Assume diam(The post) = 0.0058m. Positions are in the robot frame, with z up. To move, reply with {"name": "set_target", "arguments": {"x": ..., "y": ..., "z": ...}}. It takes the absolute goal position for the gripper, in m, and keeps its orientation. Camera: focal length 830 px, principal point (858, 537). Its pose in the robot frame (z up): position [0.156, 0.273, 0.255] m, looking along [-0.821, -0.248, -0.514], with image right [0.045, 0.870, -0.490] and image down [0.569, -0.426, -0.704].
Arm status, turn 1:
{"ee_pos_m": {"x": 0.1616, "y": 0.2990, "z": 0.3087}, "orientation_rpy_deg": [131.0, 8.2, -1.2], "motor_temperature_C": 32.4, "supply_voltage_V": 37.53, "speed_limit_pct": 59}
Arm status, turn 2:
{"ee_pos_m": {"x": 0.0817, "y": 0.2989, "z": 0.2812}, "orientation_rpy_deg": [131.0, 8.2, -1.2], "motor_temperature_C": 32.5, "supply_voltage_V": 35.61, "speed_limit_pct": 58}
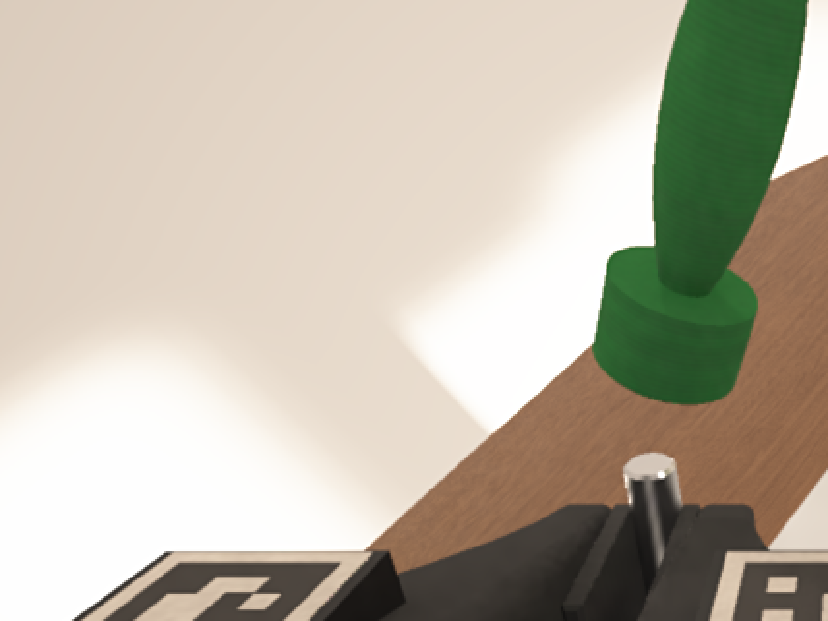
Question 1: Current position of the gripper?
{"x": 0.0817, "y": 0.2989, "z": 0.2812}
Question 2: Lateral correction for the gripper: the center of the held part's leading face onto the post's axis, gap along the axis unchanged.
{"name": "set_target", "arguments": {"x": 0.0820, "y": 0.2960, "z": 0.2828}}
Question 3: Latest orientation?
[131.0, 8.2, -1.2]
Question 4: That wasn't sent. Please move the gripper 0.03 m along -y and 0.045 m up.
{"name": "set_target", "arguments": {"x": 0.0817, "y": 0.2689, "z": 0.3262}}
